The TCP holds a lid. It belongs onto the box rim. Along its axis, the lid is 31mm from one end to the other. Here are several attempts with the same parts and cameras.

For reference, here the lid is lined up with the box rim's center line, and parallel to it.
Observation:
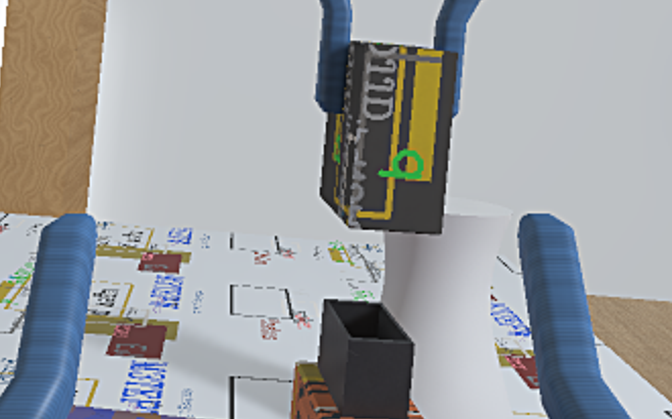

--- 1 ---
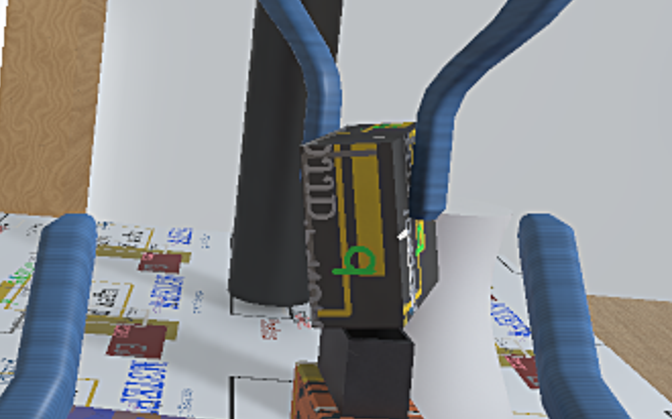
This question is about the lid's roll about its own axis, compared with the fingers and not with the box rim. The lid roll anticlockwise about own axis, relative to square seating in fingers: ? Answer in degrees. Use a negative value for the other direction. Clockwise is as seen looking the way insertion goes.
32
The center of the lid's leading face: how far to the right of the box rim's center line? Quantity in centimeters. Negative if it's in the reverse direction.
0.21
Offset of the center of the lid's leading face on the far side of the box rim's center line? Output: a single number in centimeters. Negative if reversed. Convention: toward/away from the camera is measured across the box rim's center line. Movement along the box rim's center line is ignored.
0.04
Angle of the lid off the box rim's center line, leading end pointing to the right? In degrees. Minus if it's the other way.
9
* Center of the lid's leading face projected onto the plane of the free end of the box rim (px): x=378, y=320
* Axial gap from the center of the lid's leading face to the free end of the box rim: 0.31 cm

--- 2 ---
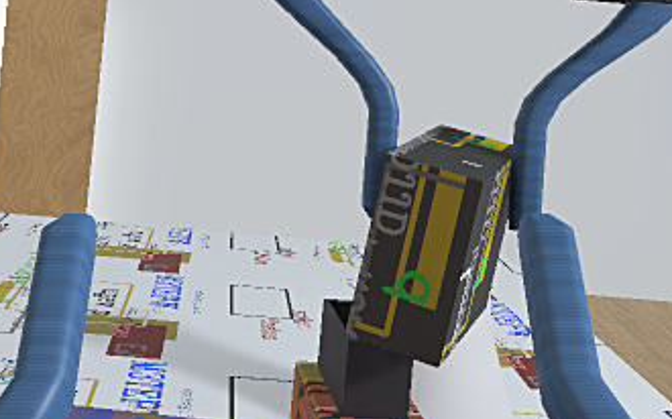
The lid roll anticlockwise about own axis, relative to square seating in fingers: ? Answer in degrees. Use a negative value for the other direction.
-23
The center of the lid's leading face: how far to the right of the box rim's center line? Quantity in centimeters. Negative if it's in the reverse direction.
0.93
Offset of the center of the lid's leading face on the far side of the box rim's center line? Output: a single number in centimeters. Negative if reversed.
-0.97
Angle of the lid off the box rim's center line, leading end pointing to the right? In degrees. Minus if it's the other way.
-8
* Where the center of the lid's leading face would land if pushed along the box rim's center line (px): x=418, y=338
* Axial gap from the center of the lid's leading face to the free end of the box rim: 0.29 cm

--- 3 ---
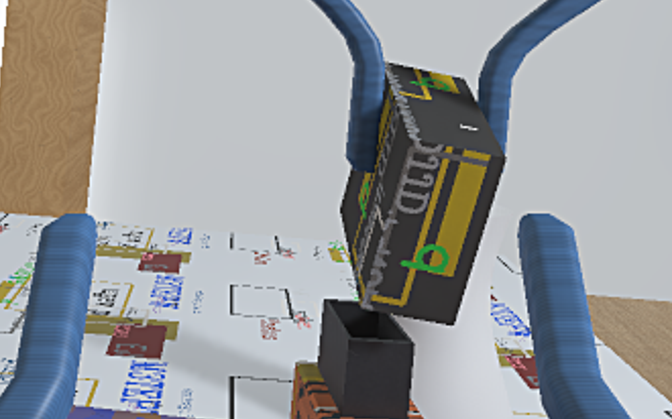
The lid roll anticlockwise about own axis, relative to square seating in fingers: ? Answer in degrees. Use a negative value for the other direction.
-1
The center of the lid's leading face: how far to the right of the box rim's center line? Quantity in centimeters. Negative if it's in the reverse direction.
0.37
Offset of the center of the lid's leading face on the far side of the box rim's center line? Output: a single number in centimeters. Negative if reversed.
-0.46
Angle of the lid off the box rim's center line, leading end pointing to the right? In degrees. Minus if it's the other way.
-10
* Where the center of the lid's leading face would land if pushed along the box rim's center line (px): x=386, y=328
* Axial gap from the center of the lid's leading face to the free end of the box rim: 1.11 cm

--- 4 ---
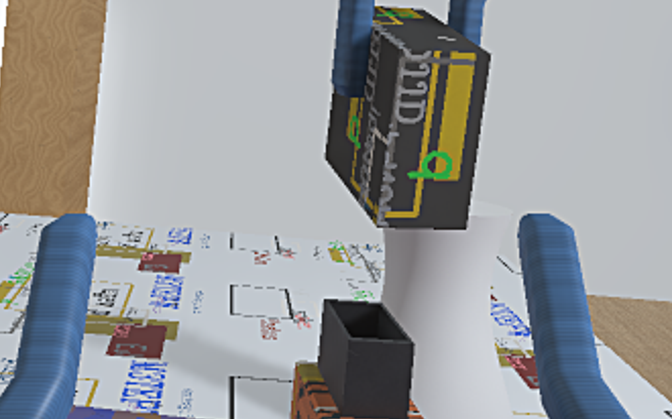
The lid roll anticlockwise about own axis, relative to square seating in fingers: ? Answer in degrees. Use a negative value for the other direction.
-9
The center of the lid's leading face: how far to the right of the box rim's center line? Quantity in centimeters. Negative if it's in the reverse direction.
0.23
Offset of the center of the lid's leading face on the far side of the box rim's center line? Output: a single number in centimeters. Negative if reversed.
0.07
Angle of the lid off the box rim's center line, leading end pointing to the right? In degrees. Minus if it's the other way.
-2
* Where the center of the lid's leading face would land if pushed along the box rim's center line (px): x=379, y=320
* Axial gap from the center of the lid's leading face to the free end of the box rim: 2.29 cm

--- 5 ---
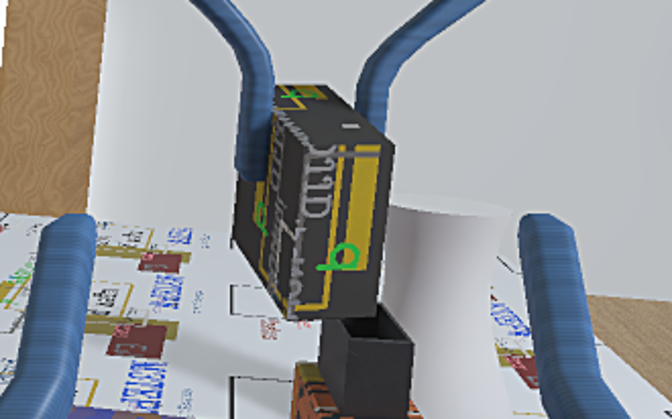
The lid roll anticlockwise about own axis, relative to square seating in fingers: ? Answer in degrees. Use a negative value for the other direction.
0
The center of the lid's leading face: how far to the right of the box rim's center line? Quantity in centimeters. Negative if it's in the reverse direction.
-1.27
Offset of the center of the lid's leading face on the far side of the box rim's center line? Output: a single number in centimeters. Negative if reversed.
0.04
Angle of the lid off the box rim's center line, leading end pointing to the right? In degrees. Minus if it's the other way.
-1
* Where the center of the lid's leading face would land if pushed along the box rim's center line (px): x=295, y=312
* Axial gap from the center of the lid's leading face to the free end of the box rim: 0.66 cm

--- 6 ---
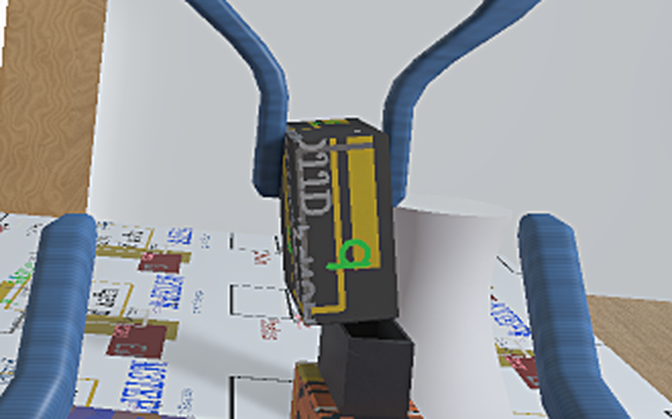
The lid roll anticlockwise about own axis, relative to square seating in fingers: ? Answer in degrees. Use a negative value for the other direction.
0
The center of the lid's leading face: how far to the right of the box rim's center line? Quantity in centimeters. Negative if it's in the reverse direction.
-0.55
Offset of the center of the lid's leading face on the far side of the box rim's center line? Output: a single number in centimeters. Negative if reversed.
-0.03
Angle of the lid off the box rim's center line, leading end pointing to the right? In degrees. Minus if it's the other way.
9
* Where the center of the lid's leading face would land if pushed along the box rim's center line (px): x=335, y=317
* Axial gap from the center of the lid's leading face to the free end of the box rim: 0.32 cm
